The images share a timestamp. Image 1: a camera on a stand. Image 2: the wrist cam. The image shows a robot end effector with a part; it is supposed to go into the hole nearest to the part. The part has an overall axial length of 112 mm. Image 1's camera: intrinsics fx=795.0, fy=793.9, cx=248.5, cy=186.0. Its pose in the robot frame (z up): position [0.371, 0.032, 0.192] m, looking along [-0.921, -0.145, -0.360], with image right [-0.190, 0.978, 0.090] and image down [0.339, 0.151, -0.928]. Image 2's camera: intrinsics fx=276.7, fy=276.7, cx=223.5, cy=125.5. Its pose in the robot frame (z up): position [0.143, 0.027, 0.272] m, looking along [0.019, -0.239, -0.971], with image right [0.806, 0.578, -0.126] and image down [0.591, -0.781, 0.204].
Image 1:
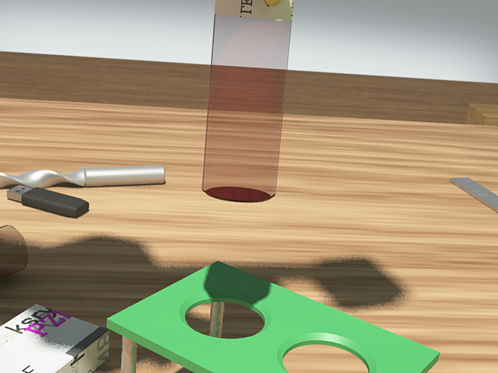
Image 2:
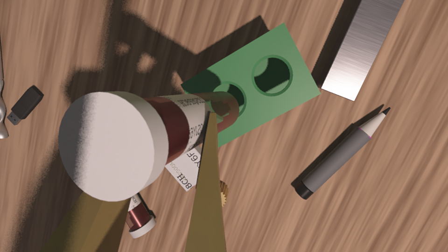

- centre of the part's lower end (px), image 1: [238, 194]
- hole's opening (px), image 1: [225, 313]
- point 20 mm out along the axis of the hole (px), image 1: [230, 261]
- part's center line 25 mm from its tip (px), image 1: [244, 116]
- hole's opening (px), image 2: [226, 101]
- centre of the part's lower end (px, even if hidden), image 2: [221, 109]
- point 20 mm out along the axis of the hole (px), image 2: [223, 104]
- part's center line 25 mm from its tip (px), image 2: [209, 113]
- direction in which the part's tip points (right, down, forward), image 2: [0.26, -0.14, 0.96]
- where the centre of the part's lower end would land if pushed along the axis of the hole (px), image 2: [229, 101]
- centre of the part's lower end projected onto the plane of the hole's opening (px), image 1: [227, 316]

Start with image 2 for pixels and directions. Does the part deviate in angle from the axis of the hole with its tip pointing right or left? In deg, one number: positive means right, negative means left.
8

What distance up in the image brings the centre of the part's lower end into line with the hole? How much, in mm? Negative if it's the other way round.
0.2

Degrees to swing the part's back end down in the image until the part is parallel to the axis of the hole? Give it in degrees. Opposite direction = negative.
3

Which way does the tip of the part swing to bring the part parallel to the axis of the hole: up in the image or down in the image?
up

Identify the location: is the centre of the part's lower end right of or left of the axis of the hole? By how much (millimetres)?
right, 1.8 mm

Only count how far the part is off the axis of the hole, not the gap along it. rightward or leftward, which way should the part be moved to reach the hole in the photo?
leftward
